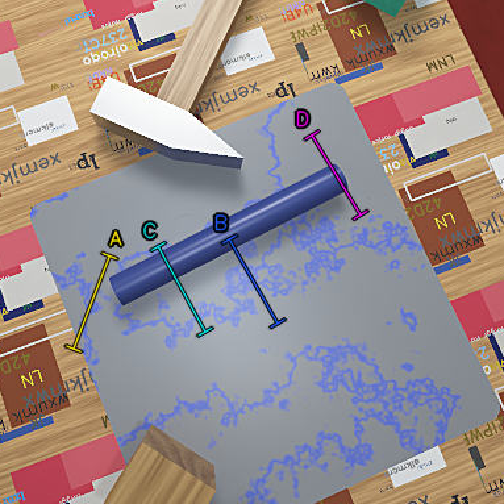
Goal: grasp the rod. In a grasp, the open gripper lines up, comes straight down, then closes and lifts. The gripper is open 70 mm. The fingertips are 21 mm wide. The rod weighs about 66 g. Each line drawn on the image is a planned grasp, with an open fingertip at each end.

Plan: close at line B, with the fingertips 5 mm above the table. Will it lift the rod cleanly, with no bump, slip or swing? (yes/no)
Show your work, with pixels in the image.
Open fingertips: (229, 239) and (277, 323)
Way in: a finger hits the rod at (215, 238).
Answer: no
